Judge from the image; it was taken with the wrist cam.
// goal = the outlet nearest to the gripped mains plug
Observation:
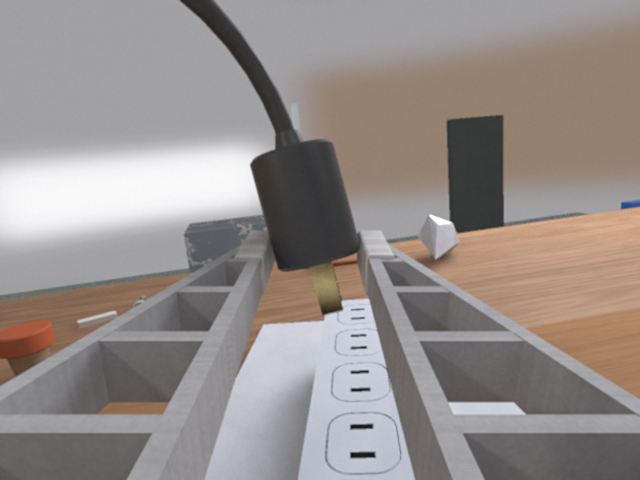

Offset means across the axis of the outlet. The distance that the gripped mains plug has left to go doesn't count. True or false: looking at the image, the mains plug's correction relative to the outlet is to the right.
True
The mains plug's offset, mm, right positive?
-5 mm
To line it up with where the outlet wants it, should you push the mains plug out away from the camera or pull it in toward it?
Pull in
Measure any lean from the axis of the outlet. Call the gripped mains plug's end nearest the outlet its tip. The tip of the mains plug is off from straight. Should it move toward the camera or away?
away
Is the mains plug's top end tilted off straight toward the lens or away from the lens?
Away from the lens, 8.7 degrees.
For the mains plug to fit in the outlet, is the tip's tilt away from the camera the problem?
No
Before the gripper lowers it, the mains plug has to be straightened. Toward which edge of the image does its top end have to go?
Right
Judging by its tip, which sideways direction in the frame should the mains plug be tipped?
Left
